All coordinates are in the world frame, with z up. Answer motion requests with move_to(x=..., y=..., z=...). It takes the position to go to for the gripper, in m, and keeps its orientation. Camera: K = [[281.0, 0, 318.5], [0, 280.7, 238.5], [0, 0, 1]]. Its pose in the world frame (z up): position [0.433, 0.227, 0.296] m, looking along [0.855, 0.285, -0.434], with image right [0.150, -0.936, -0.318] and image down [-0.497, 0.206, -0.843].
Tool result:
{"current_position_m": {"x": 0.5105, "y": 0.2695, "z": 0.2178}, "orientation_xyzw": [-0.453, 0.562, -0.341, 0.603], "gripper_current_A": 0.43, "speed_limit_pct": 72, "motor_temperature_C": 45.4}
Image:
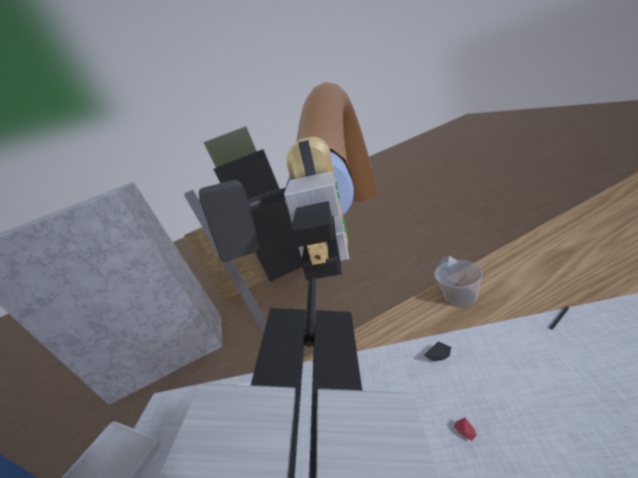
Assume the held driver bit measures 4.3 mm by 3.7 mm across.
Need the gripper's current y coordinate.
0.2695 m

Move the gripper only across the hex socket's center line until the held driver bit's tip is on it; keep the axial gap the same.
move_to(x=0.5107, y=0.2677, z=0.2162)
